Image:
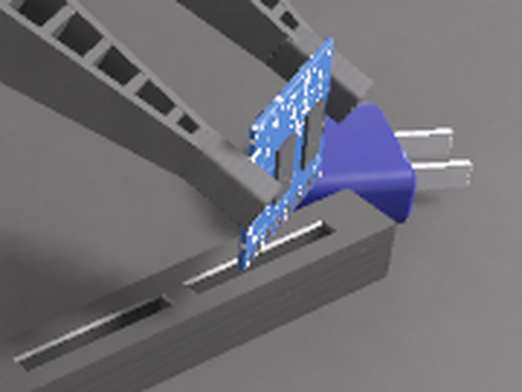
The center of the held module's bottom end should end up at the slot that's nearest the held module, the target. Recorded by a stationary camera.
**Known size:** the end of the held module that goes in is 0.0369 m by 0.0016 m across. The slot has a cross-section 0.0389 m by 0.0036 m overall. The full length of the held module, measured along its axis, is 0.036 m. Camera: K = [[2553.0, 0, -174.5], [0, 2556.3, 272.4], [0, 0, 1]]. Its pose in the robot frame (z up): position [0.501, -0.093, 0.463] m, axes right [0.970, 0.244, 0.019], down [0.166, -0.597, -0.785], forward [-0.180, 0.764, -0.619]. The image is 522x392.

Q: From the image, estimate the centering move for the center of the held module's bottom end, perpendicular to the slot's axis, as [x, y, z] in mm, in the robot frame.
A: [-2.7, 4.2, 0.0]
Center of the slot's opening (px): [260, 256]
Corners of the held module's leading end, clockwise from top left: [312, 176], [319, 178], [244, 271], [237, 269]
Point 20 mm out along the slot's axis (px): [272, 181]
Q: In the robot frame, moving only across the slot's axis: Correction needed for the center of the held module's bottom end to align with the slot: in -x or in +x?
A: -x
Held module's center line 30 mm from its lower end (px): [290, 106]
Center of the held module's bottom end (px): [279, 223]
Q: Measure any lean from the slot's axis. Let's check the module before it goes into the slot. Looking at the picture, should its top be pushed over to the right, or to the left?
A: Right
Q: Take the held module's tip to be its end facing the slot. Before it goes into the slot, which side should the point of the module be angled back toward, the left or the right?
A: It should be angled back toward the left.
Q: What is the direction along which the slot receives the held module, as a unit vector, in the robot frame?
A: [0.00, 0.00, -1.00]
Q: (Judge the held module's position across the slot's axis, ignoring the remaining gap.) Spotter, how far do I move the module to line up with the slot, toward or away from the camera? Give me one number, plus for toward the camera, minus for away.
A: -4.3 mm
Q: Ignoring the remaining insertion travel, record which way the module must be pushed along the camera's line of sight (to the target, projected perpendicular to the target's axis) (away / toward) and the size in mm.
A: Away, 4.3 mm
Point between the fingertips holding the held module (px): [312, 154]
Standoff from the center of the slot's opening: 12.8 mm
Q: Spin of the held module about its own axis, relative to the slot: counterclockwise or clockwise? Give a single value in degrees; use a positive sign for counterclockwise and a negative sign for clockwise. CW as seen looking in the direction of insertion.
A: 23
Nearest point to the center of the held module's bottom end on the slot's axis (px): [268, 209]
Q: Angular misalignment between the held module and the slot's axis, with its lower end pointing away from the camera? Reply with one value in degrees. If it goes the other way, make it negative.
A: 1
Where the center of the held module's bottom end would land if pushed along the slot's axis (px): [271, 270]
